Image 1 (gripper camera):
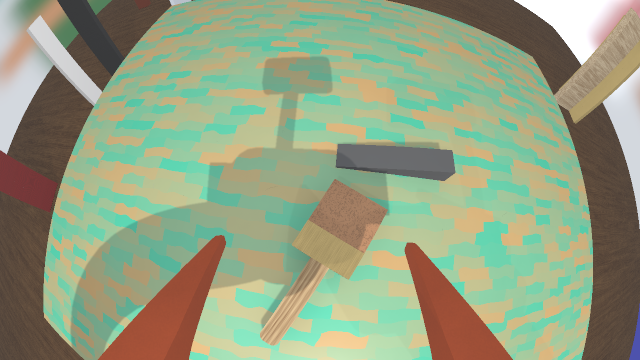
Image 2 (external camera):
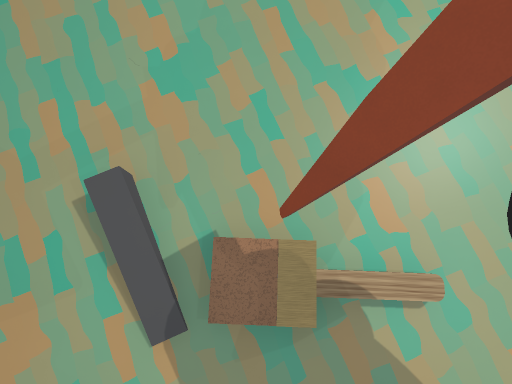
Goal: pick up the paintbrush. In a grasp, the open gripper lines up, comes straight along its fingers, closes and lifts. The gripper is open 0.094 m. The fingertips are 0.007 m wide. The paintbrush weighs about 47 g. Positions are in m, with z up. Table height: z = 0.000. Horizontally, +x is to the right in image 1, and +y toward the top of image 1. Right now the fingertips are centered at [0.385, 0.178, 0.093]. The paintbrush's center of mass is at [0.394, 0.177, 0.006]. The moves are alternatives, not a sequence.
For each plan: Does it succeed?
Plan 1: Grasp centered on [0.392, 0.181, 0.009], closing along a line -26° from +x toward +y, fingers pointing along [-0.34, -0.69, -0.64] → Yes
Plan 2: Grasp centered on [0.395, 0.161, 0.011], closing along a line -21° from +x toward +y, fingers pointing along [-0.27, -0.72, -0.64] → Yes
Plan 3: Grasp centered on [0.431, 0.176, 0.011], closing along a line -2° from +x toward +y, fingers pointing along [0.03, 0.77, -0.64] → No
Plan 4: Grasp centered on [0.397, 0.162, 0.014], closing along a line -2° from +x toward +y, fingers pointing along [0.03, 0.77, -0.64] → No
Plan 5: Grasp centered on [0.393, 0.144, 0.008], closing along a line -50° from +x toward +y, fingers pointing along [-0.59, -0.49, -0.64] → No
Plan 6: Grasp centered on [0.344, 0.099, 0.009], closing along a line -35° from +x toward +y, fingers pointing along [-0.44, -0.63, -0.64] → Yes
